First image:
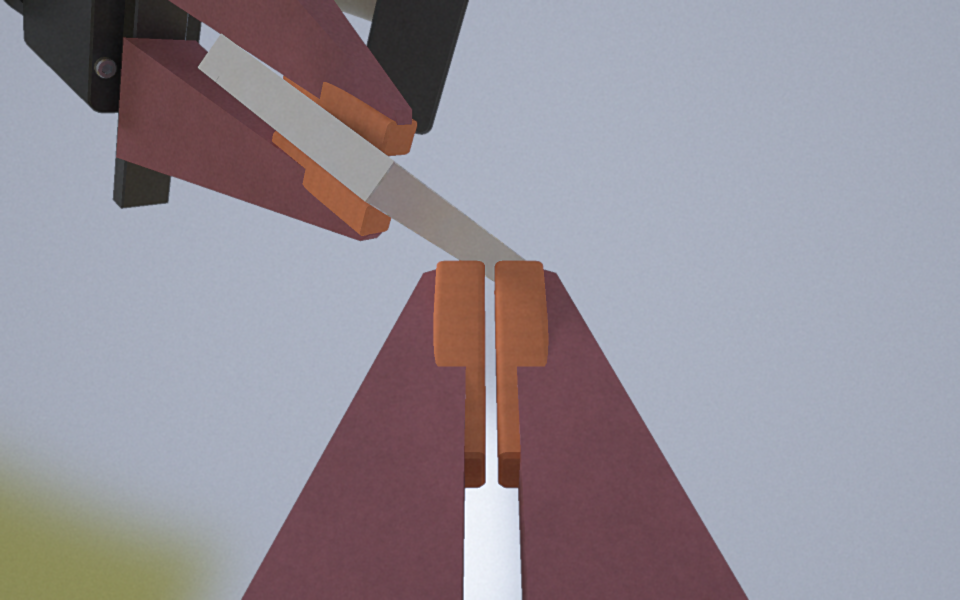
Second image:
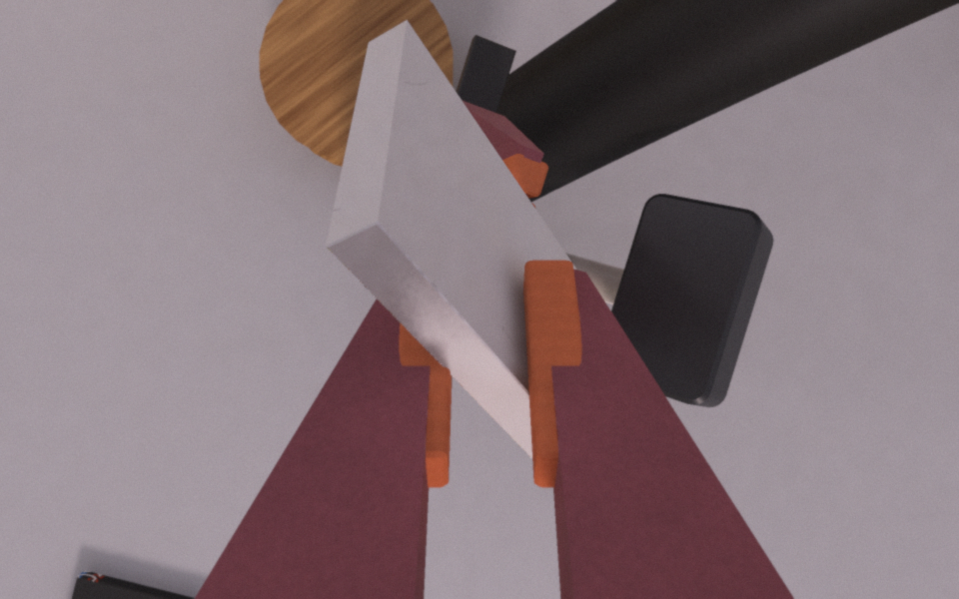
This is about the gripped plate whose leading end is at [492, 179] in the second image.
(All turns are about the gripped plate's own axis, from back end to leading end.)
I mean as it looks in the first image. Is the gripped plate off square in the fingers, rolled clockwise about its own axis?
Yes
